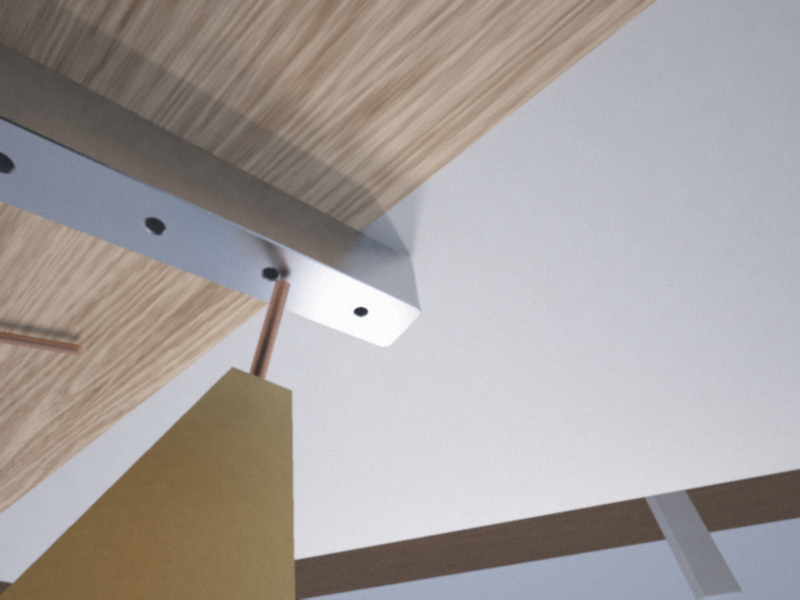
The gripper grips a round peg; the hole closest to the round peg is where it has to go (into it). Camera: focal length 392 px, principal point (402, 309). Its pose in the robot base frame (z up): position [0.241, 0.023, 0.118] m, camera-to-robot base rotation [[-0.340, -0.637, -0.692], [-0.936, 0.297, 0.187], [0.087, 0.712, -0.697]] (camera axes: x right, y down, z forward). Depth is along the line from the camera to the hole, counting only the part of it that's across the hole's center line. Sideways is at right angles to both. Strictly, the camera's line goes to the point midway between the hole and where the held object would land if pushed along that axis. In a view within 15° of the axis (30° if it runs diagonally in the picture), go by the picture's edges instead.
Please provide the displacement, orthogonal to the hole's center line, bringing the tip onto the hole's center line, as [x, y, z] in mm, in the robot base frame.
[2.9, 2.7, 0.0]

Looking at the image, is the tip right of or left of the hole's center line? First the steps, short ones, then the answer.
Tip at (283, 283), hole at (270, 274)
Gap along the axis ≈ 2.2 mm
Pushed straight in, it lands at (283, 278)
Its miss has a component of 13.9 px right
Scale that way ≈ 3.55 px/mm
Offset = 13.9 / 3.55 = 3.9 mm
So: right

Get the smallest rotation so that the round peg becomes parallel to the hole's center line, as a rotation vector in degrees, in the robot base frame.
[16, 13, 0]

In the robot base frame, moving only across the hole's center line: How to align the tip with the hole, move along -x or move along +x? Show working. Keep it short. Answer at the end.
Move right ≈ -3.9 mm, along [-0.66, -0.76, 0.00]
Move farther from the camera ≈ -0.4 mm, along [-0.76, 0.66, 0.00]
x: -3.9 × -0.66 + -0.4 × -0.76 = 2.9 mm
So: +x

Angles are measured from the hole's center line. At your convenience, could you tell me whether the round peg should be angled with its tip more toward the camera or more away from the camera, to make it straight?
Away

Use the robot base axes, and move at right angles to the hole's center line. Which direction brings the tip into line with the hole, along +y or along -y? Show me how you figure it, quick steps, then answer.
Move right ≈ -3.9 mm, along [-0.66, -0.76, 0.00]
Move farther from the camera ≈ -0.4 mm, along [-0.76, 0.66, 0.00]
y: -3.9 × -0.76 + -0.4 × 0.66 = 2.7 mm
So: +y

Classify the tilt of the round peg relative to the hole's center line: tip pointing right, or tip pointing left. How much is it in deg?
right, 4 degrees

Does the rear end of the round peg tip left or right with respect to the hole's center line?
left
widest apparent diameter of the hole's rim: 17 px
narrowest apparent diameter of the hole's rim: 12 px
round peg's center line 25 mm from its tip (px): (260, 364)
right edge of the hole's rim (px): (278, 276)
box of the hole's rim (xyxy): [262, 268, 279, 280]
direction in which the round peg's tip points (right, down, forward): [0.11, -0.89, 0.44]
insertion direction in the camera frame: [-0.09, -0.71, 0.70]
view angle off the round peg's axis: 63 degrees
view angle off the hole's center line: 42 degrees
